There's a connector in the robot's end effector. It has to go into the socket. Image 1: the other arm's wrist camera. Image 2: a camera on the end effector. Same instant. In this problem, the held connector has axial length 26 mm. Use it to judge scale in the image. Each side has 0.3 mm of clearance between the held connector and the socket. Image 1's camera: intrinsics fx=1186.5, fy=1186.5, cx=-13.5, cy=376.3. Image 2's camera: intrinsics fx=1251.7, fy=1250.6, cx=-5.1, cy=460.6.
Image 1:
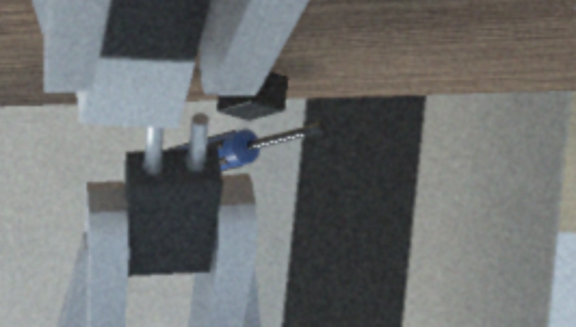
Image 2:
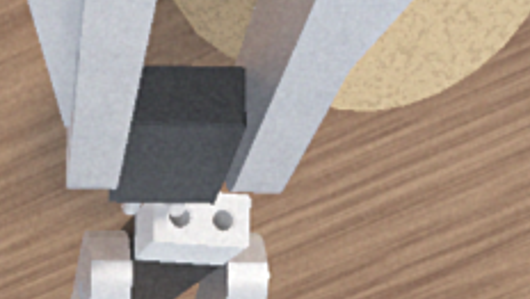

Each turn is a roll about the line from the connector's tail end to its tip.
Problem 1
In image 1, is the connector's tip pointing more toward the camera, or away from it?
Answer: Toward
